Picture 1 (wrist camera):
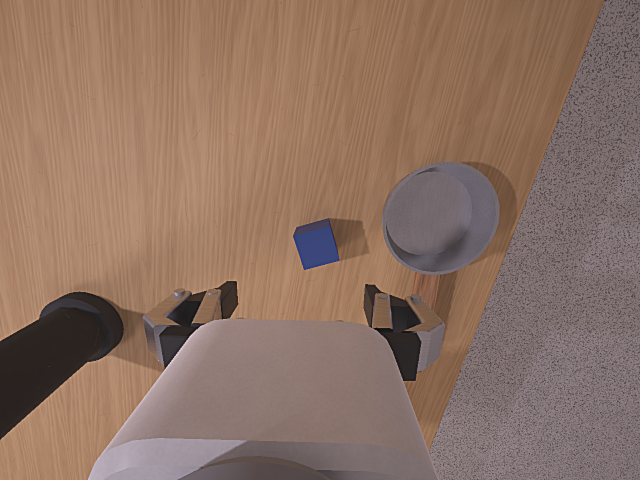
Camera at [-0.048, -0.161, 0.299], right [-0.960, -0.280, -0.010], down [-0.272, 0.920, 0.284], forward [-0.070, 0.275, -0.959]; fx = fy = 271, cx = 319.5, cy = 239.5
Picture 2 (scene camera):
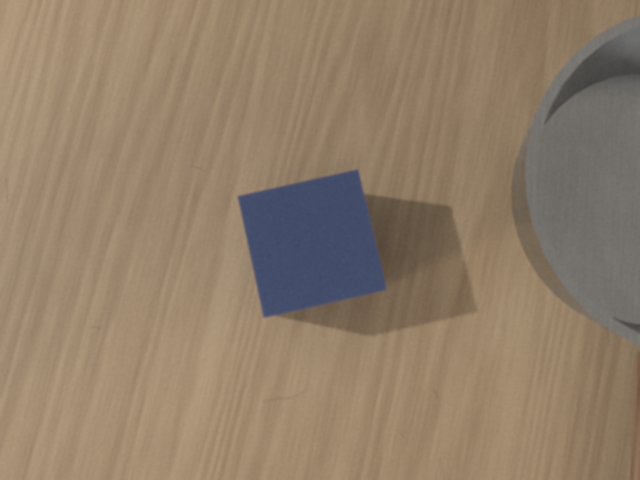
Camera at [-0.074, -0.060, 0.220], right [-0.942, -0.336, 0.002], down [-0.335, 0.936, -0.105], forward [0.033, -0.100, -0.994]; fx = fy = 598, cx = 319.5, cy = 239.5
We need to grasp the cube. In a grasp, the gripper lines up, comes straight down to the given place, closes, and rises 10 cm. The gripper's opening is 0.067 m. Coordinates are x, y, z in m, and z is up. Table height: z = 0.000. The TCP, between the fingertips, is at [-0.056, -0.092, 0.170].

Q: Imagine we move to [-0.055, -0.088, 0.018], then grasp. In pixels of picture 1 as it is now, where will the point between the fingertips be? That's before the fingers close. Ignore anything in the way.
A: [309, 230]

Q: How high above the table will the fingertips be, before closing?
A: 0.018 m

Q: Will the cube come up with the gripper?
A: Yes

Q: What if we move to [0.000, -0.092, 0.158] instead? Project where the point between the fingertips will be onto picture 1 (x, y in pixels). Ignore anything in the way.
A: [205, 258]

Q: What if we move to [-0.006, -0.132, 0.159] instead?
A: [230, 192]
